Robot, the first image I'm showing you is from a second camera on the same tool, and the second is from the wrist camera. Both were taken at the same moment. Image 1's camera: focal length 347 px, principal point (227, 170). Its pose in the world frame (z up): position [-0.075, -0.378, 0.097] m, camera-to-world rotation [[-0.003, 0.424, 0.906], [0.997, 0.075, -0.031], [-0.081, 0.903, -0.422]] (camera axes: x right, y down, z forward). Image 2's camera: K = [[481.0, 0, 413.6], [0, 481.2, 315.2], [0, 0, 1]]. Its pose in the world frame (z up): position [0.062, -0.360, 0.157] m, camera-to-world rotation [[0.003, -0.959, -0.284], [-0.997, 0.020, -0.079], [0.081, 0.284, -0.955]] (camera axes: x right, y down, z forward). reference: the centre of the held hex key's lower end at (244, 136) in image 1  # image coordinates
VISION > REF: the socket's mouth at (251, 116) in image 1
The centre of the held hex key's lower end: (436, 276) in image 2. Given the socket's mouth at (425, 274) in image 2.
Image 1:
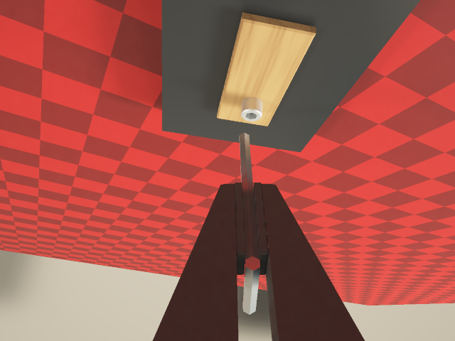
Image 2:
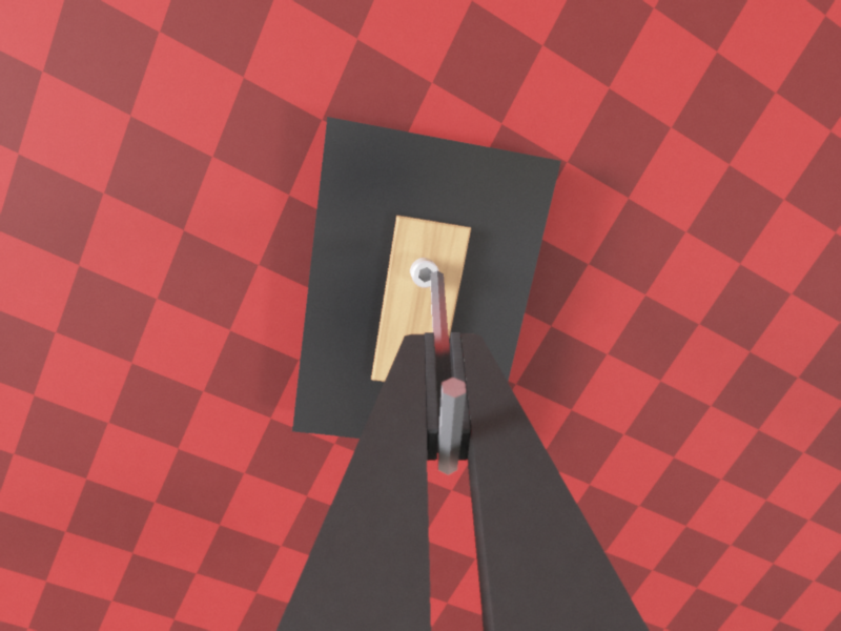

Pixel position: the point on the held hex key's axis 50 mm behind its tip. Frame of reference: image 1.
(251, 248)
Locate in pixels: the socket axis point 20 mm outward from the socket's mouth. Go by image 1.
(248, 163)
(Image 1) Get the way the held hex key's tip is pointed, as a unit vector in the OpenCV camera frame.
[0.00, -0.65, 0.76]
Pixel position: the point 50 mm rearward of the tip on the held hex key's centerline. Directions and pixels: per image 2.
(446, 431)
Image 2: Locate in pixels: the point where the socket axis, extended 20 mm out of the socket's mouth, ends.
(434, 291)
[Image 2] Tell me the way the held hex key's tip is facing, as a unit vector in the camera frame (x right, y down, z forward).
[0.00, -0.65, 0.76]
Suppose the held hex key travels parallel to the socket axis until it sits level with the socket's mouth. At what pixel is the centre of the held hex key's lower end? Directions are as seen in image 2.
(433, 270)
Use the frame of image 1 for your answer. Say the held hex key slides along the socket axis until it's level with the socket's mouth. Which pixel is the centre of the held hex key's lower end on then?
(245, 117)
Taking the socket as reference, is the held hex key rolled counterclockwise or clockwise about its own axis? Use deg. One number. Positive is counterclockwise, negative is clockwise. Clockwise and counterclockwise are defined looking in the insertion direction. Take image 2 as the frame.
11
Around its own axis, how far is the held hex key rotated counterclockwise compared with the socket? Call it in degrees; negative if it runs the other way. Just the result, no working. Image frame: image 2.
11
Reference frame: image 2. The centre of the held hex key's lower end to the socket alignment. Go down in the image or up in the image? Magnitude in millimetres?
down, 1.3 mm
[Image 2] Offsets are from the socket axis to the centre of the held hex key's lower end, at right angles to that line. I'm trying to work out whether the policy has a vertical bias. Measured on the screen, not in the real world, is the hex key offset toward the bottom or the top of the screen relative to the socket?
Top
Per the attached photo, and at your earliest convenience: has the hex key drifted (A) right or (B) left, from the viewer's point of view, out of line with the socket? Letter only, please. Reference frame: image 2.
A
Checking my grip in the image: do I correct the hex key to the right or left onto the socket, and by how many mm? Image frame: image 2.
Left, 2.1 mm
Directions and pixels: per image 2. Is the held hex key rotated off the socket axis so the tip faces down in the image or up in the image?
up
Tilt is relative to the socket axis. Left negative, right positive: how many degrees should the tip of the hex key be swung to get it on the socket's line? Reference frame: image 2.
-4°
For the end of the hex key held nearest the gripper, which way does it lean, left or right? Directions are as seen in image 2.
left
